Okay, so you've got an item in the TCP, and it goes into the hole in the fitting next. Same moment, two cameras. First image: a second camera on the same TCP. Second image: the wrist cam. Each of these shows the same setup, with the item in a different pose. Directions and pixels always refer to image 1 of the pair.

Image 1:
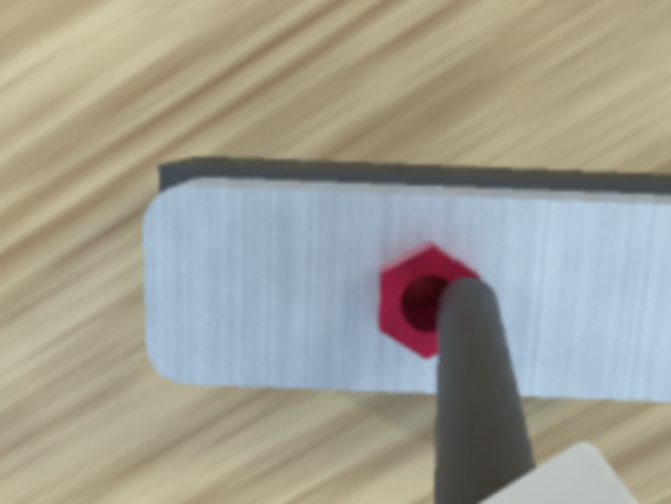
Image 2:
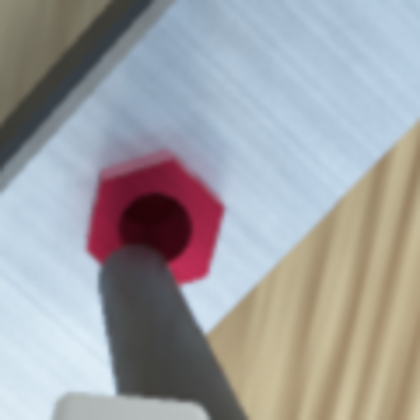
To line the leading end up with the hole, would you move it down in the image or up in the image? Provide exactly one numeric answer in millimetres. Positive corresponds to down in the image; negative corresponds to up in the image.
0.8
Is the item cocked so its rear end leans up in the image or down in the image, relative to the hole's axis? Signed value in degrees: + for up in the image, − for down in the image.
-3

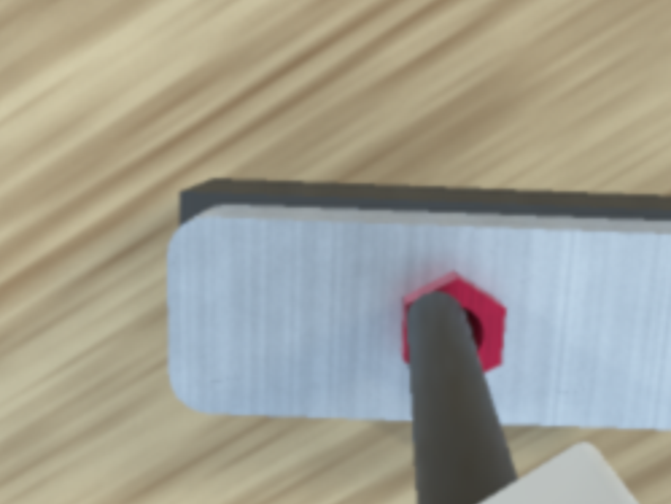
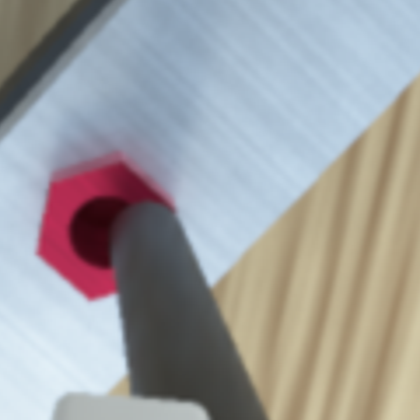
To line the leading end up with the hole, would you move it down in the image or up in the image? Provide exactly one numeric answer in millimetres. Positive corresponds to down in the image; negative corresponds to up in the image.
3.1
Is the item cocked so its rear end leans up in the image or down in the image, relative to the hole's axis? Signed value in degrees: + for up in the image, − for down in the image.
-1

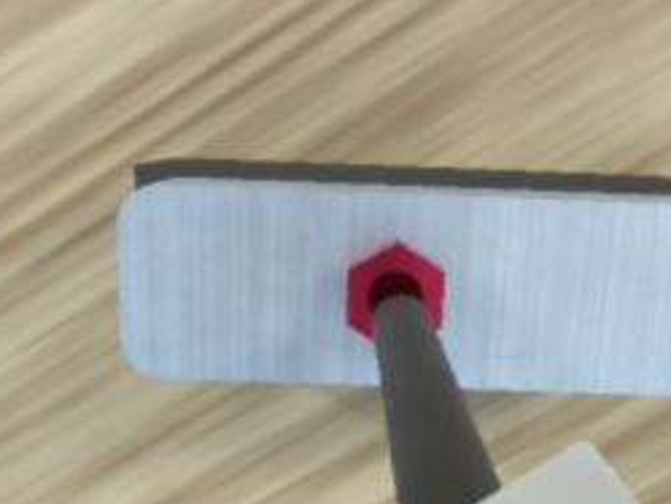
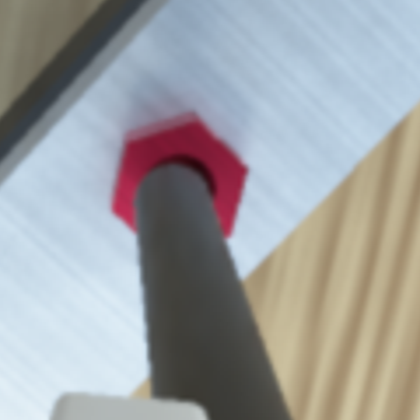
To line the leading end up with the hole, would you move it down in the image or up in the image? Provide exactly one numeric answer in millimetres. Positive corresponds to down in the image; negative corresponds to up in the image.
-1.9
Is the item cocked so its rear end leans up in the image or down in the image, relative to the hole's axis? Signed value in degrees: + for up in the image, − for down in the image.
-1
